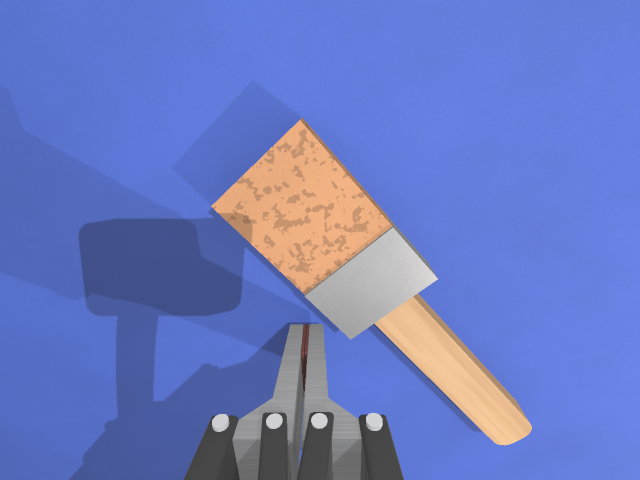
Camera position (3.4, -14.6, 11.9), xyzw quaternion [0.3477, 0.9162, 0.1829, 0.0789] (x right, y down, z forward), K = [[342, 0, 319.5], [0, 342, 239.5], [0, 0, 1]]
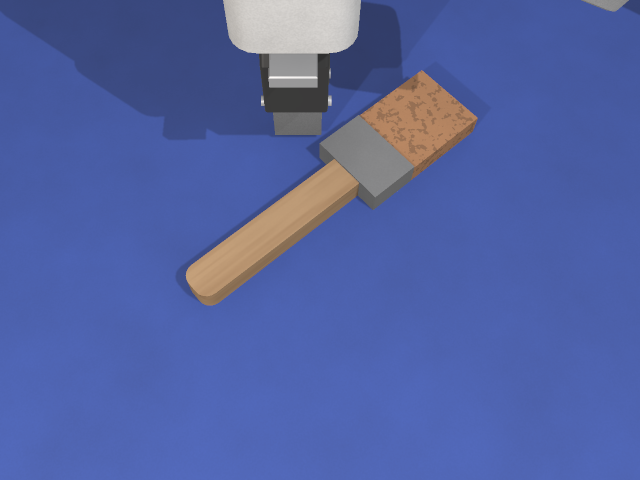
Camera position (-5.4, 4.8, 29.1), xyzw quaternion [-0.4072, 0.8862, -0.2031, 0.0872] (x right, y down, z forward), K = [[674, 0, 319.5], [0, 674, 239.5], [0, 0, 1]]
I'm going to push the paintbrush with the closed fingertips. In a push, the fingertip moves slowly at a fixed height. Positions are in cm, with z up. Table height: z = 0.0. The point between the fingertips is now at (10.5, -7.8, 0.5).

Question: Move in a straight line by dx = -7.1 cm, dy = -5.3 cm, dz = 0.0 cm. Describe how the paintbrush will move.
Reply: It slides, and turns clockwise by about 30° (seen from above).
